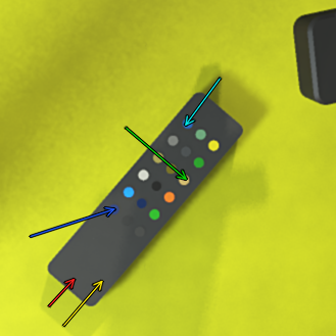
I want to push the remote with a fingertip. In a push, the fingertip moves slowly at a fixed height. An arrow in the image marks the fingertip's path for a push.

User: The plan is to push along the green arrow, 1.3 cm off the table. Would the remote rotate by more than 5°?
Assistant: Yes
